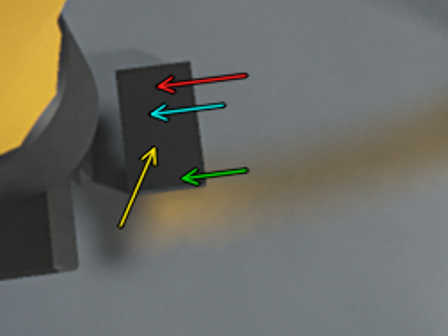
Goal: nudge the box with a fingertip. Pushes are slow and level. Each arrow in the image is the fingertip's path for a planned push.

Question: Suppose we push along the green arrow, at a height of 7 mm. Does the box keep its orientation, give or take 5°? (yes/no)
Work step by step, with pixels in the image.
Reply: The push goes from (245, 170) to (183, 178).
In the image, it goes mostly left.
The center of mass is at (161, 129).
The push's line passes below the center of mass.
Pushing left, below the center of mass, turns it clockwise.
Answer: no
